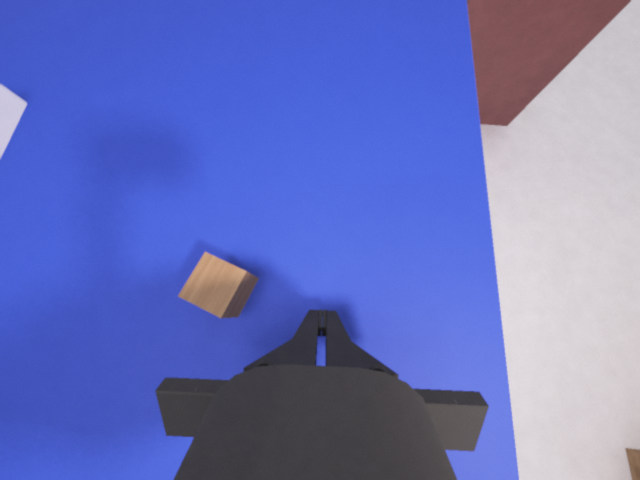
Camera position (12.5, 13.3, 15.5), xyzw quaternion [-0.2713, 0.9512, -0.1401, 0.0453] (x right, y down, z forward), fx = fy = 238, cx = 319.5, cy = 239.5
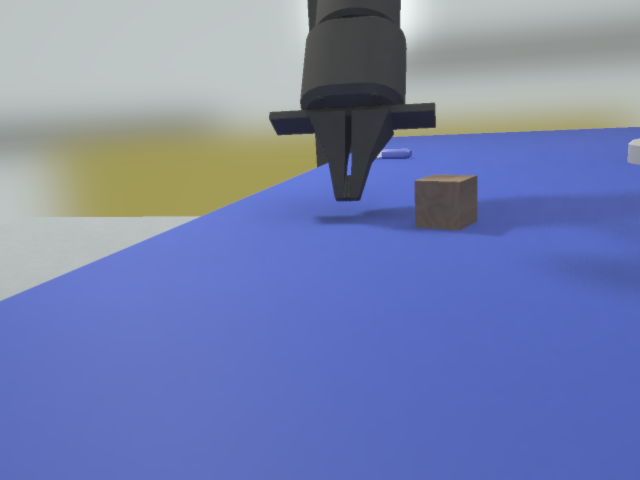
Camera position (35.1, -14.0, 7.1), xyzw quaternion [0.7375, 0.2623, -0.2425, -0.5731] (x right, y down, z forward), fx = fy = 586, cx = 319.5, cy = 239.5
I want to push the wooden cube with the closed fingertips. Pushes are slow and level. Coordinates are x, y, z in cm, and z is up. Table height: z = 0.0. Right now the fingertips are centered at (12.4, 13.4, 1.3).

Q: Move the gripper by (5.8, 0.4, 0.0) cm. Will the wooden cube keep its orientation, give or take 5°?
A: No.

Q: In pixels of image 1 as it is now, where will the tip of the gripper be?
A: (237, 265)

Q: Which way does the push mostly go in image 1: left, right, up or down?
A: left
